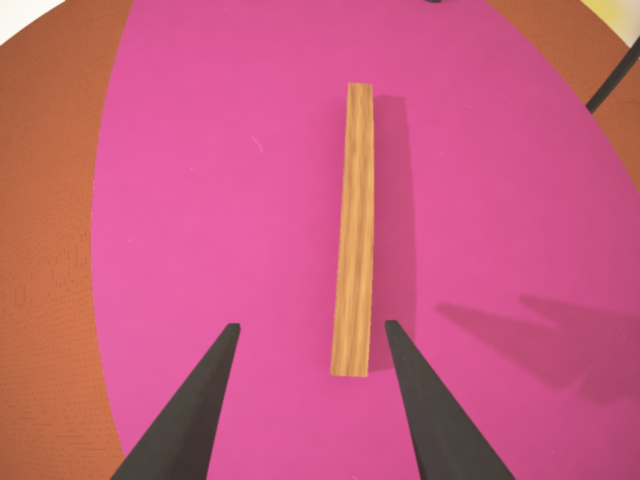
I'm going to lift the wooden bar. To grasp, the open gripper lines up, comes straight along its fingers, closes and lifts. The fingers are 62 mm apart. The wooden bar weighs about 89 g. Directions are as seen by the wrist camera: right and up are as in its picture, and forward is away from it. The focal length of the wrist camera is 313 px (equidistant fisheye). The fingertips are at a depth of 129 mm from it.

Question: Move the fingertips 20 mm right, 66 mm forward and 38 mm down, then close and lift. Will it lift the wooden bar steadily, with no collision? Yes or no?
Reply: Yes

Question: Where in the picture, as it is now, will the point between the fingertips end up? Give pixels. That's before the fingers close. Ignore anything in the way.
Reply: (345, 354)

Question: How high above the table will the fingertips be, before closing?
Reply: 14 mm

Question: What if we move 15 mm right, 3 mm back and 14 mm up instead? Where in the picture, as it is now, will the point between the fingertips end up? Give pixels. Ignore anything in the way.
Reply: (348, 295)

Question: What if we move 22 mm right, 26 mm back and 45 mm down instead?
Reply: (368, 447)
